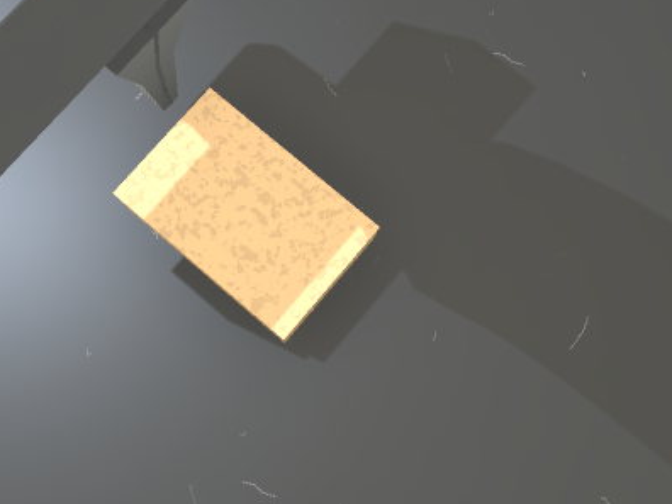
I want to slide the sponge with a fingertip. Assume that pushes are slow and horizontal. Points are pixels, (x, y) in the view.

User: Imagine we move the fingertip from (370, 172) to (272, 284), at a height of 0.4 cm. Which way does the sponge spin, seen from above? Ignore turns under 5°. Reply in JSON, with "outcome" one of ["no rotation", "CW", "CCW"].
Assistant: {"outcome": "CW"}
